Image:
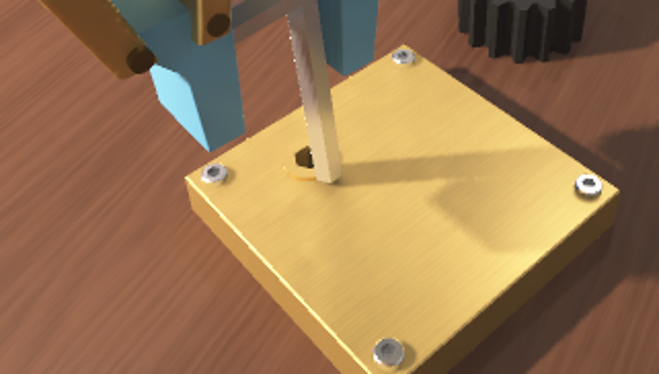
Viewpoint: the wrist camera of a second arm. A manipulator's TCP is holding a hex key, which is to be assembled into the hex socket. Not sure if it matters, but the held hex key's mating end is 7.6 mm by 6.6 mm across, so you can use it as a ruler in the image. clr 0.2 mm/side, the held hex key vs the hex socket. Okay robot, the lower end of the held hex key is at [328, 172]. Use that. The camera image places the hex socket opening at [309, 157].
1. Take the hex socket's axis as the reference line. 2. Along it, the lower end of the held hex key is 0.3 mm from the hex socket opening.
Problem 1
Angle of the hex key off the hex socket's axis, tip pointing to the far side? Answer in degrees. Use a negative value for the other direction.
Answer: 2
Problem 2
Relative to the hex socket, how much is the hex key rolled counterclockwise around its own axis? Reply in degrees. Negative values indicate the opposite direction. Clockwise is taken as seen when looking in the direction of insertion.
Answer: 0
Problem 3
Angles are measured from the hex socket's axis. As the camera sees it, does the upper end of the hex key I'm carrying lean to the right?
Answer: No
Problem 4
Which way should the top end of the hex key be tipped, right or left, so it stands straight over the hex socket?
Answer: It should be tipped right.
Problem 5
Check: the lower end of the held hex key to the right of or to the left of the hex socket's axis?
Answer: Right
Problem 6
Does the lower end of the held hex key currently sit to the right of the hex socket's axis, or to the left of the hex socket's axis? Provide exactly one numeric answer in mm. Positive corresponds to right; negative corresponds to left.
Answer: 4.5
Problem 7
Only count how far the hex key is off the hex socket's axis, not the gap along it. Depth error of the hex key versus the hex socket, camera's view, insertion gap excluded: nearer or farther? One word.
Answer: nearer
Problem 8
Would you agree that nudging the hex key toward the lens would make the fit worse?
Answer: Yes
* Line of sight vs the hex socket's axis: 43°
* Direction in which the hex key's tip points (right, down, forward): [0.09, 0.77, 0.63]
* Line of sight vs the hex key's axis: 40°
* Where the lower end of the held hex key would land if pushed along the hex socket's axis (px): [328, 173]
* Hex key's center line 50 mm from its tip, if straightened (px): [314, 12]
